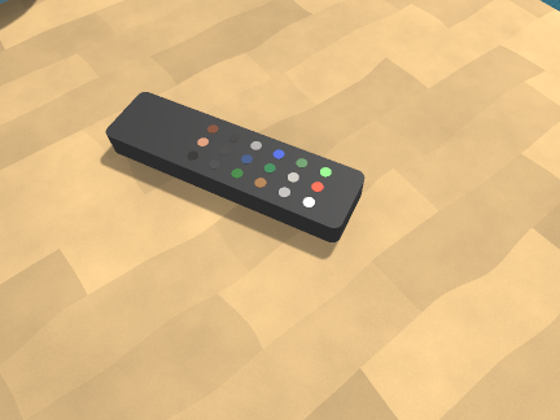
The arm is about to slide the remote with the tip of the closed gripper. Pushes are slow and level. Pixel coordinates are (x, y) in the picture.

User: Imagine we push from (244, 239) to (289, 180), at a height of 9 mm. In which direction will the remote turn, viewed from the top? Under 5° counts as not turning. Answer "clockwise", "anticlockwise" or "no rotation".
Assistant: anticlockwise

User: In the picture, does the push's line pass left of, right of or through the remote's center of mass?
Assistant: Right of it

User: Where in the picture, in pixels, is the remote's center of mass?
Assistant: (231, 161)

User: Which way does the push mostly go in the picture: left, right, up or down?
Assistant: up
